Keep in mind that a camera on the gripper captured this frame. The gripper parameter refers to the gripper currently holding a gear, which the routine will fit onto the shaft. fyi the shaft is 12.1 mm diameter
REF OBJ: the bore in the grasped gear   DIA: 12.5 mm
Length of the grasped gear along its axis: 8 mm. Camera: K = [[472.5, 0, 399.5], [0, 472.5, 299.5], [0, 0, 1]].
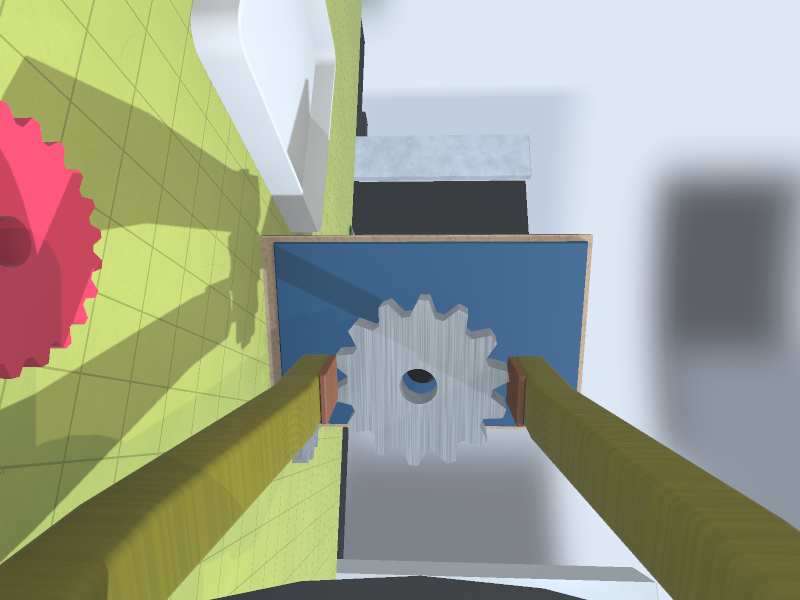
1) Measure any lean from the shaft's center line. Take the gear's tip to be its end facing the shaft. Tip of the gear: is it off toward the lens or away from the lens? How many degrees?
Toward the lens, 2°

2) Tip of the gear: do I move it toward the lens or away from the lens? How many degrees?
Away from the lens, 2°

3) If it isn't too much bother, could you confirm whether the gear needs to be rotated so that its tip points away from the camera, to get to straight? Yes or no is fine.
Yes

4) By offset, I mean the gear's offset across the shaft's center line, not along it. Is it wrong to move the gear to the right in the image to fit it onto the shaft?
No

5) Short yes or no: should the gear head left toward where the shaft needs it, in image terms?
No

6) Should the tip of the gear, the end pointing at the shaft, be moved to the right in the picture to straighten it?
No

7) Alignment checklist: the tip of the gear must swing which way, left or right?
left
